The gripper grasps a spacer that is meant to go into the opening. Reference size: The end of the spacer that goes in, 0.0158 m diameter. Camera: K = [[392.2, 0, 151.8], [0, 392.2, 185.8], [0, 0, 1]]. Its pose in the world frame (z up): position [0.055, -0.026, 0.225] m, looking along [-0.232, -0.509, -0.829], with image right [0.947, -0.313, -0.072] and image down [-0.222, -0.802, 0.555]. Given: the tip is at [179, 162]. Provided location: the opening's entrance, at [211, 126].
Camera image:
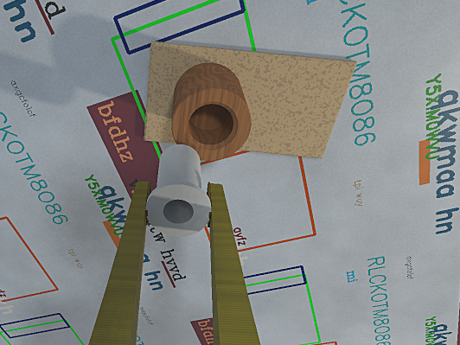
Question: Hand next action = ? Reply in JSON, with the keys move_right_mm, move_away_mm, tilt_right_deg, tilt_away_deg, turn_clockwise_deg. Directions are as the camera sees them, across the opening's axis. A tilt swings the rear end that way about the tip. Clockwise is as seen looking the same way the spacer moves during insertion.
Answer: {"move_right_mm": 12.4, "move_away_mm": -13.6, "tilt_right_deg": 0, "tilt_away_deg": 0, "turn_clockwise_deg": 0}
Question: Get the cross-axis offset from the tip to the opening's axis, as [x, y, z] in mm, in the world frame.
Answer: [15.1, 10.5, 0.0]
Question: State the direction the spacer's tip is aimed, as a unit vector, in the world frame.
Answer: [0.00, 0.00, -1.00]
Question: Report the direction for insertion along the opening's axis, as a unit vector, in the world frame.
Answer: [0.00, 0.00, -1.00]
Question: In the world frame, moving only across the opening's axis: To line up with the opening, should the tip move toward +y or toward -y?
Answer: +y
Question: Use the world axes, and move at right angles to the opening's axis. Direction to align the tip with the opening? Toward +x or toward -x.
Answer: +x
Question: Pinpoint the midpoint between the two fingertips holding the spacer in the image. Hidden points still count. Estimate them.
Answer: [178, 188]
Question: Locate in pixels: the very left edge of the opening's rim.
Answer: [188, 128]
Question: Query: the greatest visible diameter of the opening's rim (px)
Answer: 46 px
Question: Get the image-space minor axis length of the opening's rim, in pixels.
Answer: 41 px
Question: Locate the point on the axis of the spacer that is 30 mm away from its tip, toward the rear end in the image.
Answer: [178, 208]
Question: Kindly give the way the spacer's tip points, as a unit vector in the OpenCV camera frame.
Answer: [0.07, -0.55, 0.83]
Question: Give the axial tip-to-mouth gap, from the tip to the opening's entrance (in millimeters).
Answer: 1.8 mm
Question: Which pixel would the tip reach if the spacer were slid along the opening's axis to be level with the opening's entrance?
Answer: [179, 159]
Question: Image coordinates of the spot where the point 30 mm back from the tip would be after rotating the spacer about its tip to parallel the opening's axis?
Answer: [178, 208]
